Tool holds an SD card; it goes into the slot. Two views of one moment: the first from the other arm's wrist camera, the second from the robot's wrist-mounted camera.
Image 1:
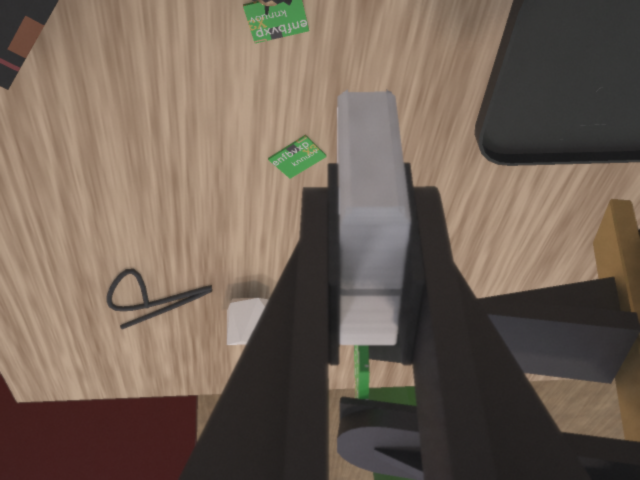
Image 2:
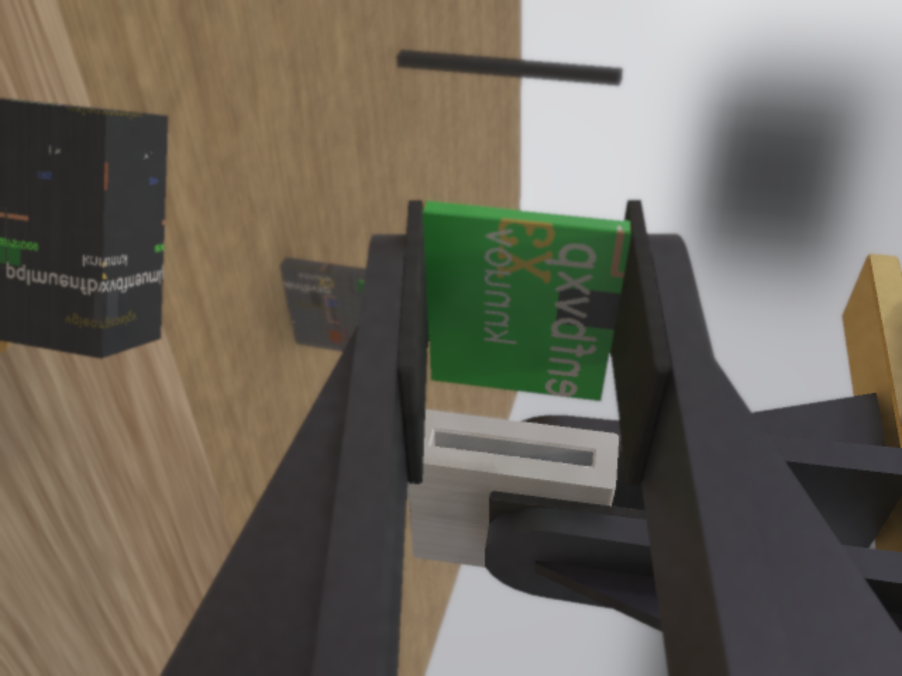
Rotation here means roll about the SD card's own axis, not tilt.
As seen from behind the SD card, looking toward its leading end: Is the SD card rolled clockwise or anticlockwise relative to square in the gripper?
clockwise
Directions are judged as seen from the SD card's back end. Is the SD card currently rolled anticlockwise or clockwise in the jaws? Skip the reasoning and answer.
clockwise
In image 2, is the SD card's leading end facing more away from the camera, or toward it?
away
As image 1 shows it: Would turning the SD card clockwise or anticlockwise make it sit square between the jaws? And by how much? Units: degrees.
clockwise, 9°
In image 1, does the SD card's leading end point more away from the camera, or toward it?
toward
